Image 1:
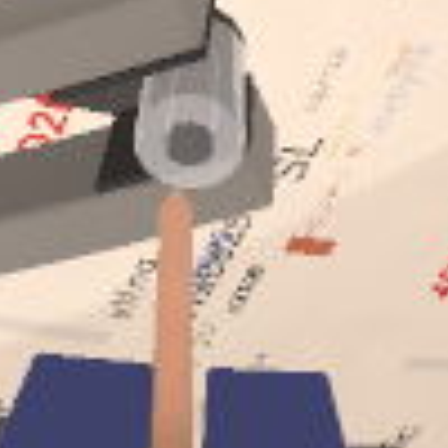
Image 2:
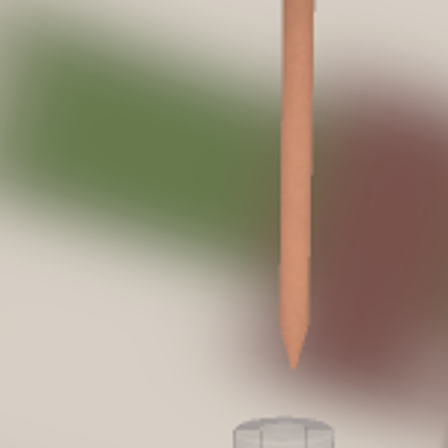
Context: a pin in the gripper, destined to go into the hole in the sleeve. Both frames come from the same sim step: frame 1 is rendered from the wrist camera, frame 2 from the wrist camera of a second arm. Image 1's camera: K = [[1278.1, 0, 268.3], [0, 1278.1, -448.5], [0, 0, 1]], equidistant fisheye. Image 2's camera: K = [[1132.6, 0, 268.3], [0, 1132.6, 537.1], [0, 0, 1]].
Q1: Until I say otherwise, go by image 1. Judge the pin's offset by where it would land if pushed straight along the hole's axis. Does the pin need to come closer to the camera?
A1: Yes.
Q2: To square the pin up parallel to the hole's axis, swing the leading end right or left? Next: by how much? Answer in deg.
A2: Right, 2 deg
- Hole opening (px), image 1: x=189, y=144
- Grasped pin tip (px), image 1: x=176, y=189
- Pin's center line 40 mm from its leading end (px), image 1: x=172, y=400
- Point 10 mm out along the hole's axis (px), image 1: x=186, y=183
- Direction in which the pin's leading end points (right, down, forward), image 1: [-0.05, -0.02, 1.00]
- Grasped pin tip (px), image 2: x=293, y=368
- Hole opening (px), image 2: x=283, y=428
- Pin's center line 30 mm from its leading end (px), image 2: x=296, y=117
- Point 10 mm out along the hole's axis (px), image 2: x=283, y=352
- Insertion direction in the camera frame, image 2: [0.01, 0.94, 0.34]
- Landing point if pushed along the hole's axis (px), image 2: x=293, y=432
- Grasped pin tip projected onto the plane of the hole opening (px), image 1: x=180, y=156
